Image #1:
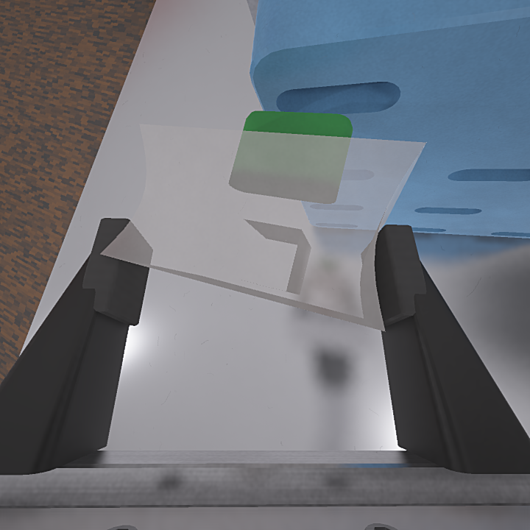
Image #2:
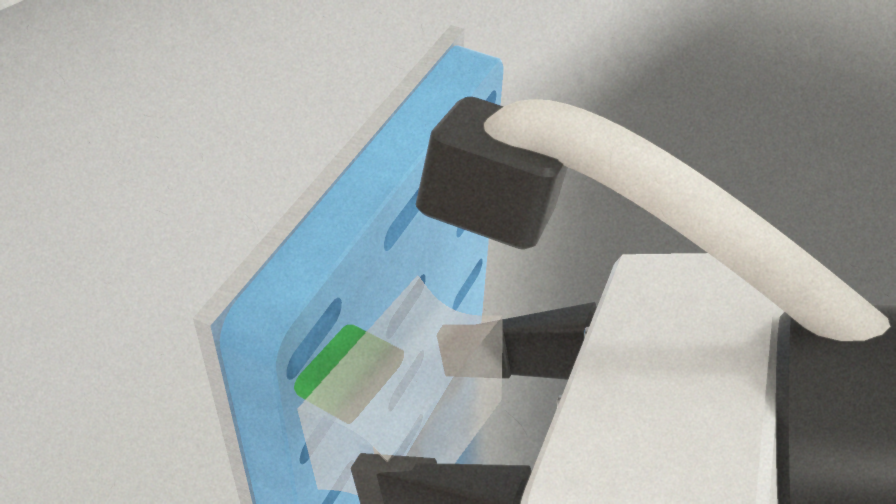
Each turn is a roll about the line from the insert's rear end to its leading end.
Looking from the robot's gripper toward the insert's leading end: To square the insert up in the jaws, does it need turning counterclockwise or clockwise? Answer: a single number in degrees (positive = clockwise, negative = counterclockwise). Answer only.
+18
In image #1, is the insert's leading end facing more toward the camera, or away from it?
away
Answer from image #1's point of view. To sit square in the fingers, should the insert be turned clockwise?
yes
